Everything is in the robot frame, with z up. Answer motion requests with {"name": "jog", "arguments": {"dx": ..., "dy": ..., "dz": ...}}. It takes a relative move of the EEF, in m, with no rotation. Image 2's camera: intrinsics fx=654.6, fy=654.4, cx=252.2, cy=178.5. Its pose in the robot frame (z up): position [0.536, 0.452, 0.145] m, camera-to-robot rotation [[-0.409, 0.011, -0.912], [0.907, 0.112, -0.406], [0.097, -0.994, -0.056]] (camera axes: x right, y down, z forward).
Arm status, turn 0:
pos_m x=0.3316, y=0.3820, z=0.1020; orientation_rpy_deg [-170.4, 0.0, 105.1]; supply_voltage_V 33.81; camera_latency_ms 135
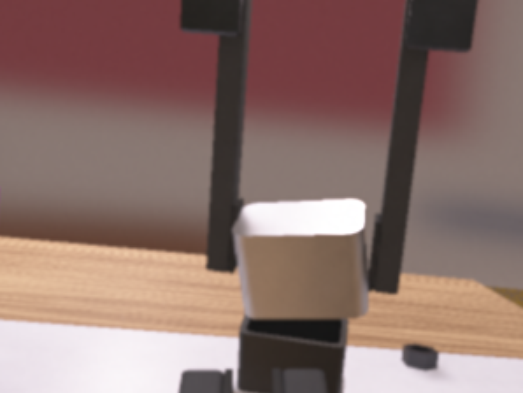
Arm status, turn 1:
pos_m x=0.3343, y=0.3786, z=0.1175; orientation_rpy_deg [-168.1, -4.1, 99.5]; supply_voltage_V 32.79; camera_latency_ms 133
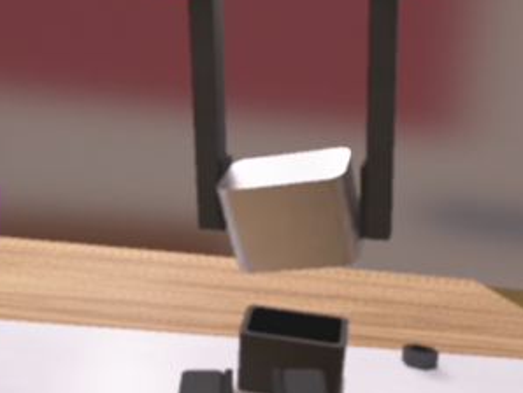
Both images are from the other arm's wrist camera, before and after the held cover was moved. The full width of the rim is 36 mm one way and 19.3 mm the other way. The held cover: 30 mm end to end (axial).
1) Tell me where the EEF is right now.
x=0.3343, y=0.3786, z=0.1175

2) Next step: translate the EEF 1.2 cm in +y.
{"name": "jog", "arguments": {"dx": 0.0000, "dy": 0.0120, "dz": 0.0000}}

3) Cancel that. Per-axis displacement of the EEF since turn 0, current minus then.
x=0.0027, y=-0.0034, z=0.0155
